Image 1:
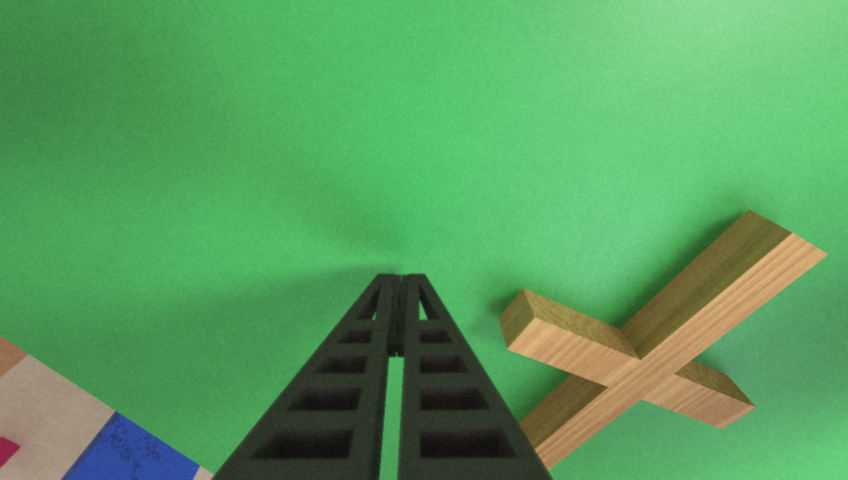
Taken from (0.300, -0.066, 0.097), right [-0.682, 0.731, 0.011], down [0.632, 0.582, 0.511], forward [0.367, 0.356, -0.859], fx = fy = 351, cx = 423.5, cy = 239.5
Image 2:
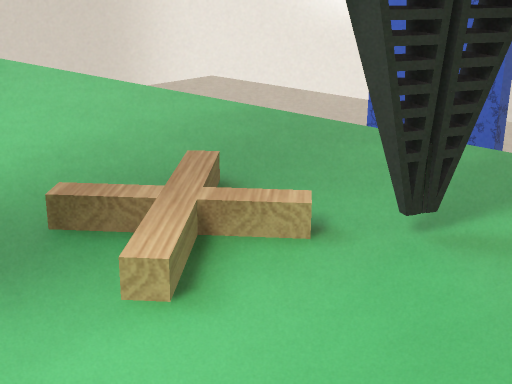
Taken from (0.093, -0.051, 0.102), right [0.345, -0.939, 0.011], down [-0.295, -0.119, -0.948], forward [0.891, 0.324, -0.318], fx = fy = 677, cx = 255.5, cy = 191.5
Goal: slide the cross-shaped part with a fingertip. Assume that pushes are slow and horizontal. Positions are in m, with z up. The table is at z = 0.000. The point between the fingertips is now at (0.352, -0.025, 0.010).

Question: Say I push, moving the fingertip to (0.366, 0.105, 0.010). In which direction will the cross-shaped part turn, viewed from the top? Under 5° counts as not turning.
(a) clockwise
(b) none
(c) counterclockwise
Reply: c
